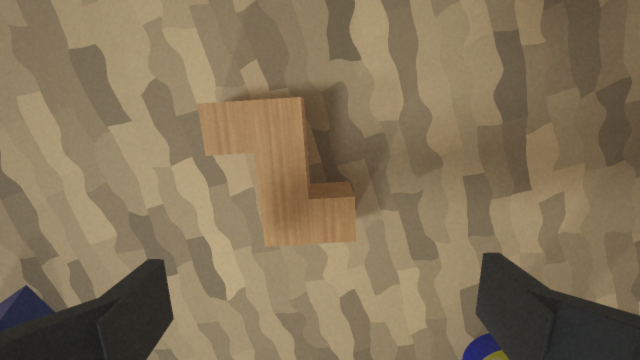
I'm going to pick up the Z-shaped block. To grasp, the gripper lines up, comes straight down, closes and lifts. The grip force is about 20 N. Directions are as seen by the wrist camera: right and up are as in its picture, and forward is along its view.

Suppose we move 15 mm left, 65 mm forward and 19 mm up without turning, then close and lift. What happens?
It's held firmly, and lifts cleanly.

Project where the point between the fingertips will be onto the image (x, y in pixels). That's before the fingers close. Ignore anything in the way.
(296, 212)

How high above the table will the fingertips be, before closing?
16 mm
